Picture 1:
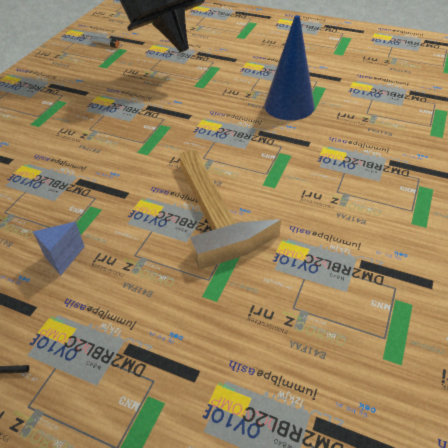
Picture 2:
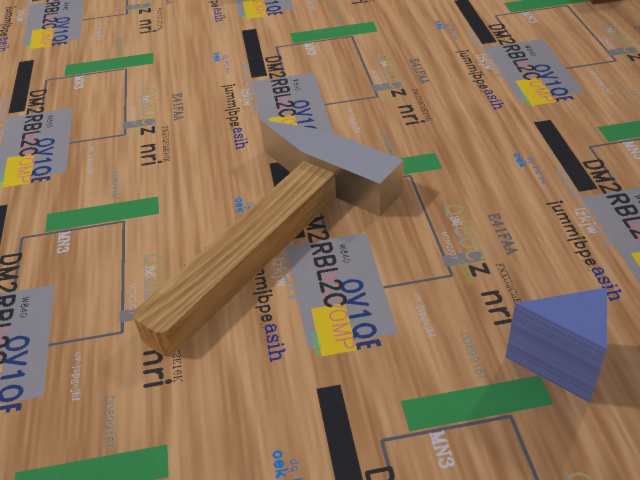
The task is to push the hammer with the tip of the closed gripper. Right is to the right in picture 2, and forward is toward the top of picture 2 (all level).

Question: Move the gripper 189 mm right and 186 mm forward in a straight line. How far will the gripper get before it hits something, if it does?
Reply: All the way
